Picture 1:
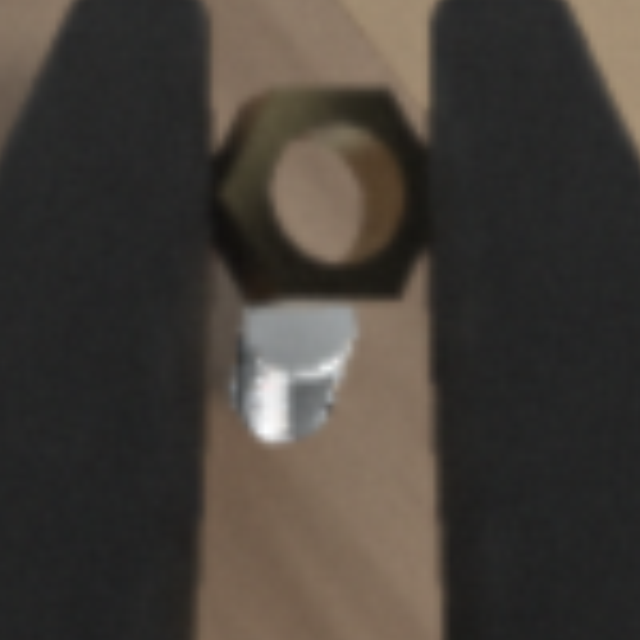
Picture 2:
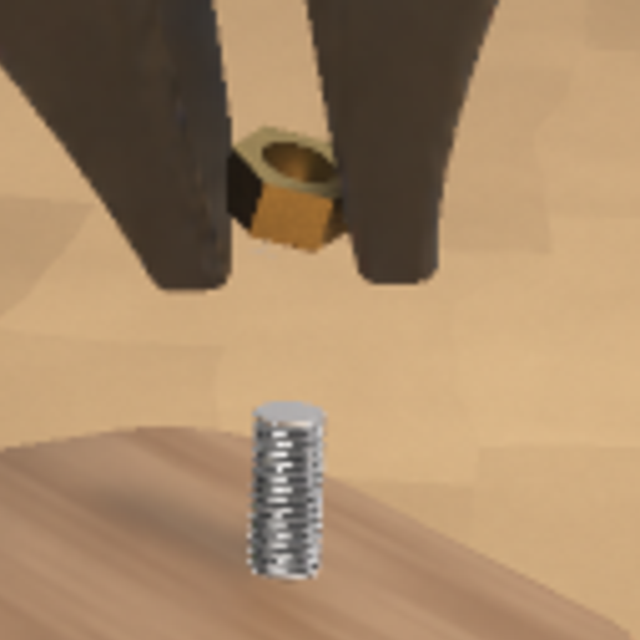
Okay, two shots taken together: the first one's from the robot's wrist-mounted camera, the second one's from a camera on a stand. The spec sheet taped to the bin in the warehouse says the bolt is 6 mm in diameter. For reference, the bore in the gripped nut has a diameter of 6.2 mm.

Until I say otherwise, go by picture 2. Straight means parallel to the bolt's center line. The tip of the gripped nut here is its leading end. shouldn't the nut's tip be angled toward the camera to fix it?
yes

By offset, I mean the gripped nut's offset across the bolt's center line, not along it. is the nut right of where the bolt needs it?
no

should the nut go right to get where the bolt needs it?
yes

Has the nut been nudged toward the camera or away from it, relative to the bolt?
Away from it

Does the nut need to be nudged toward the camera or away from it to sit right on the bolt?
Toward it
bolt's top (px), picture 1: (300, 321)
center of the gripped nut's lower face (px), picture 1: (300, 206)
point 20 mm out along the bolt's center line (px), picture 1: (333, 189)
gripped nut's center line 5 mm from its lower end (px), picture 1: (337, 193)
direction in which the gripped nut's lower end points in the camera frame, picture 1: [-0.34, 0.16, 0.92]
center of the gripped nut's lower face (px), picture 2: (280, 217)
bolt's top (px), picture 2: (289, 411)
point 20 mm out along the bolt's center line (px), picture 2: (297, 168)
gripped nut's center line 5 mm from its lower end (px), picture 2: (299, 163)
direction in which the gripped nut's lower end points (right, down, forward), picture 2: [-0.27, 0.83, 0.49]
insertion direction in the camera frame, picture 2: [-0.02, 0.96, 0.29]
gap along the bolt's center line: 15.8 mm
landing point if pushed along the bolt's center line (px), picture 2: (274, 408)
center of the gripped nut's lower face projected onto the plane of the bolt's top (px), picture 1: (277, 309)

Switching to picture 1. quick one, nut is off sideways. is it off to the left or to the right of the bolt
to the left

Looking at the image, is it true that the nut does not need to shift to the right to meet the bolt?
No
